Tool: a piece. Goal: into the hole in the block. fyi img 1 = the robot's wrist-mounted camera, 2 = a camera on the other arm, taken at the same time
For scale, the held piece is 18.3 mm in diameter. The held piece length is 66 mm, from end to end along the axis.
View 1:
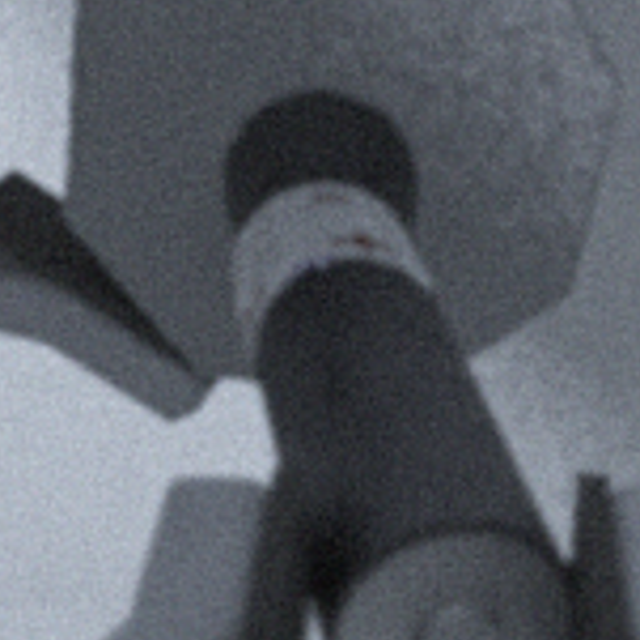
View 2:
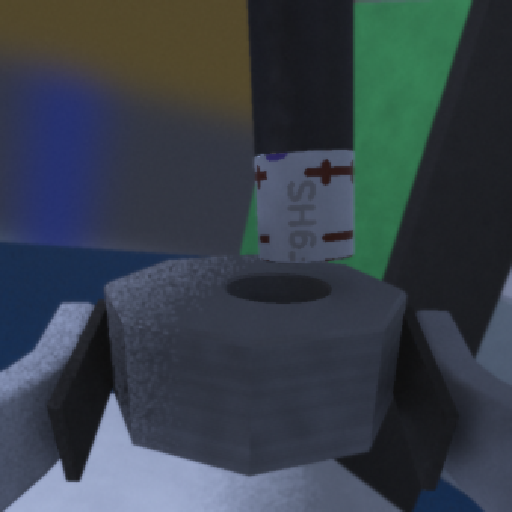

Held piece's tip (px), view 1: (321, 270)
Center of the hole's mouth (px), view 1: (321, 191)
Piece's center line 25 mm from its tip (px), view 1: (361, 379)
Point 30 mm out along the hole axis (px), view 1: (323, 313)
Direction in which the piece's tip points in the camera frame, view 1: [-0.20, -0.57, 0.80]
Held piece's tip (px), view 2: (306, 258)
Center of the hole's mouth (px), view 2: (277, 286)
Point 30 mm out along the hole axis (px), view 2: (284, 117)
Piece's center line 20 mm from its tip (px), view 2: (303, 148)
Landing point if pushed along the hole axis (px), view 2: (304, 282)
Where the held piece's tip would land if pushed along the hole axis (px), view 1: (321, 251)
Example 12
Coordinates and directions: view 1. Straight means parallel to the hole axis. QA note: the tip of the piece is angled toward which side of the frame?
Left
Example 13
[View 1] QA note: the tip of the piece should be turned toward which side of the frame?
Right
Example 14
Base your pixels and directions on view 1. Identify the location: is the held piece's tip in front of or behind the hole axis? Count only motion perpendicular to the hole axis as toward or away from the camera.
Behind
